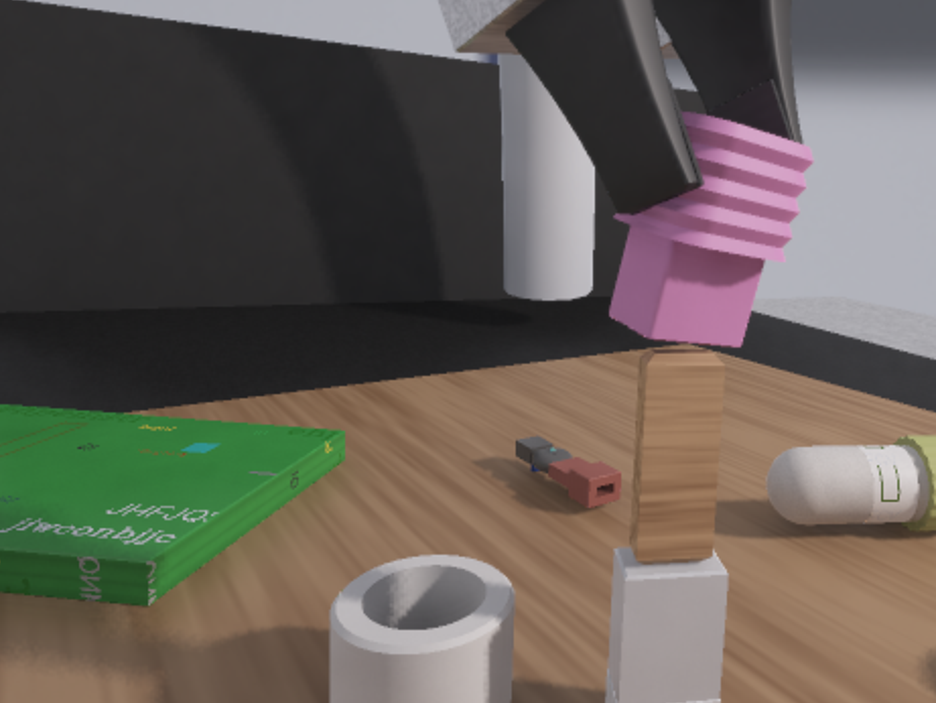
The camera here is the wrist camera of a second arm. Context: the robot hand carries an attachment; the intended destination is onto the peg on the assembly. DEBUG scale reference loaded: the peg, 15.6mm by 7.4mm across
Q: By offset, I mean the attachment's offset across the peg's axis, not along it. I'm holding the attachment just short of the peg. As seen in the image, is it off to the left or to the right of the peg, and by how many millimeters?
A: To the left, 1.7 mm
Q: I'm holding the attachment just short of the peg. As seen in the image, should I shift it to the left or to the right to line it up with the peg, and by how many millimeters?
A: To the right, 1.7 mm
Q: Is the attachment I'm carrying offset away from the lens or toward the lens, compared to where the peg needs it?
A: It's offset away from the lens.
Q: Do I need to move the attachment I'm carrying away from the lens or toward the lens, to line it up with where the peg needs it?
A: I need to move it toward the lens.
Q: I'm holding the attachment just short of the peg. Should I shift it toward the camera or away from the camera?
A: I should shift it toward the camera.
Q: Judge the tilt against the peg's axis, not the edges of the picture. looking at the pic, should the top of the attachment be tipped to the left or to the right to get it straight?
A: left
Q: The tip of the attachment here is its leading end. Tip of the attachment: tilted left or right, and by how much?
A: Left by 11°
